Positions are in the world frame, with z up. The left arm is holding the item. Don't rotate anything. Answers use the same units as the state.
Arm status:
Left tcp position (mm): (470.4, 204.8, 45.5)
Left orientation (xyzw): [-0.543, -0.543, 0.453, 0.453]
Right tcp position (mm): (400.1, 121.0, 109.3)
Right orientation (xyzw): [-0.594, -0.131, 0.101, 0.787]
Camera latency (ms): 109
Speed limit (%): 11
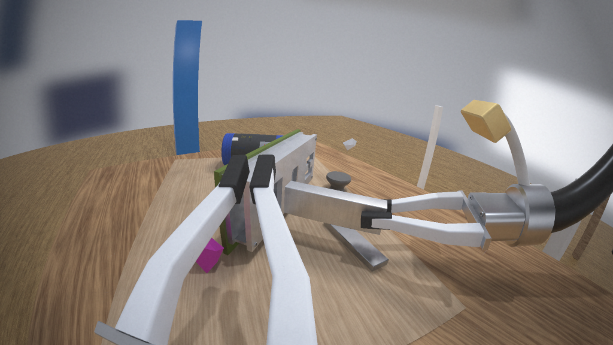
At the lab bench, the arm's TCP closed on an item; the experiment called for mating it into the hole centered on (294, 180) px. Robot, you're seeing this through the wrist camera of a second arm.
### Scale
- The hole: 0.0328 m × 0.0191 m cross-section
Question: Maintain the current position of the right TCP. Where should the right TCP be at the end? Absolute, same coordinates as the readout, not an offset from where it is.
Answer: (400.1, 121.0, 109.3)
